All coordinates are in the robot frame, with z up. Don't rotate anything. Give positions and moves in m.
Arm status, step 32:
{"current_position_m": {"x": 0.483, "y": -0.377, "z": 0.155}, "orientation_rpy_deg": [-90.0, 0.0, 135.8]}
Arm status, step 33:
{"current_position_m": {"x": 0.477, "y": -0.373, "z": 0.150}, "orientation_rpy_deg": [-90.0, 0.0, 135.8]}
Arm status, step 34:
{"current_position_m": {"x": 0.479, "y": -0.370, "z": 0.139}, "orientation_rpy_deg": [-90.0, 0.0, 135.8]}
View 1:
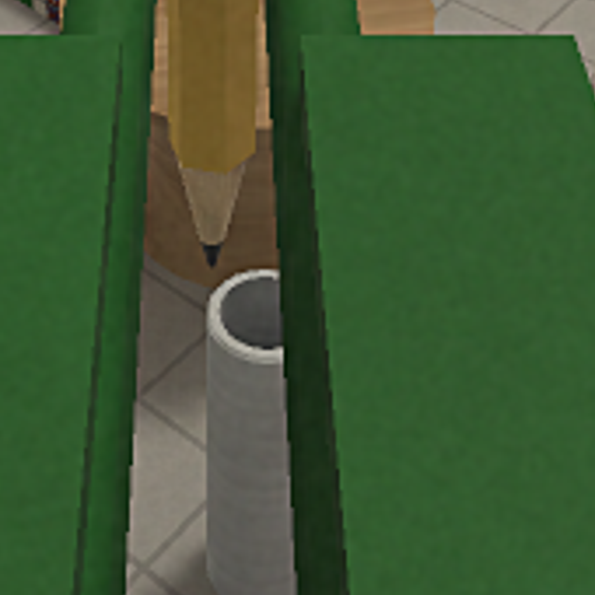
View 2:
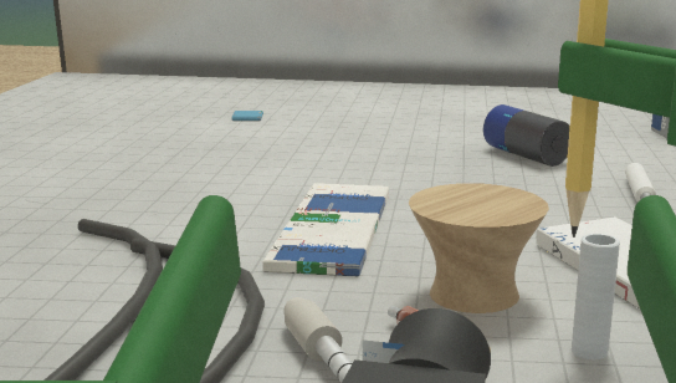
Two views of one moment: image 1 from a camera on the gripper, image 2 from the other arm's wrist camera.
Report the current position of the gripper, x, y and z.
{"x": 0.479, "y": -0.370, "z": 0.139}

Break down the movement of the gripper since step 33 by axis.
{"x": 0.002, "y": 0.003, "z": -0.011}

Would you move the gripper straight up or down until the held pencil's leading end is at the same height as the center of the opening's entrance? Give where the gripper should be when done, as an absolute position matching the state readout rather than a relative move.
{"x": 0.479, "y": -0.370, "z": 0.139}
